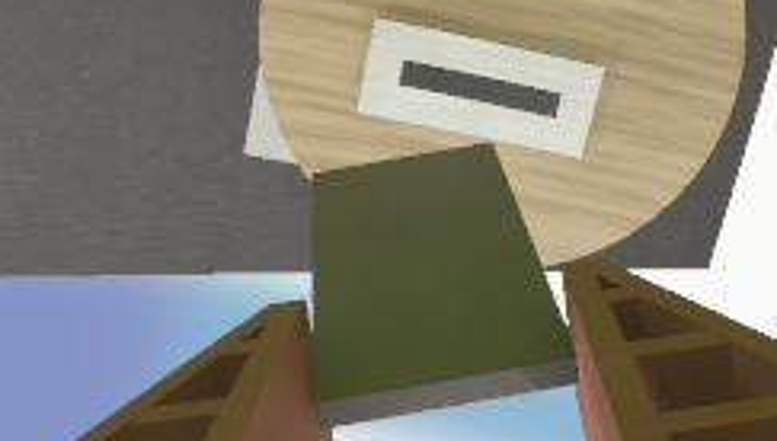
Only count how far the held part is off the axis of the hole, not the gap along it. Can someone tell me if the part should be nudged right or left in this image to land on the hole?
It should be nudged right.
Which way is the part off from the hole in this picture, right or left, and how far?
Left, 14 mm
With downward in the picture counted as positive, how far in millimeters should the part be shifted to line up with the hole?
-5 mm
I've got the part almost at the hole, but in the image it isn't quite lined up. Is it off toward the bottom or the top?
bottom
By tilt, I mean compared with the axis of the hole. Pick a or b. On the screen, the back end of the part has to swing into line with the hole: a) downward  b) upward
b
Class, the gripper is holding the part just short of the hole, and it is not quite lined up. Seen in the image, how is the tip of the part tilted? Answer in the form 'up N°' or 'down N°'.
up 5°
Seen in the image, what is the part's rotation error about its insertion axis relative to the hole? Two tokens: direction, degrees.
anticlockwise 21
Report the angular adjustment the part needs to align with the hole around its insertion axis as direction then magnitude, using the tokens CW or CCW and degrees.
CW 21
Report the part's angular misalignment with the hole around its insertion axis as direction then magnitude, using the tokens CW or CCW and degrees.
CCW 21
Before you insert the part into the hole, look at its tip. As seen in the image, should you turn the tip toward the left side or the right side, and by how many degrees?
The right side, 4 degrees
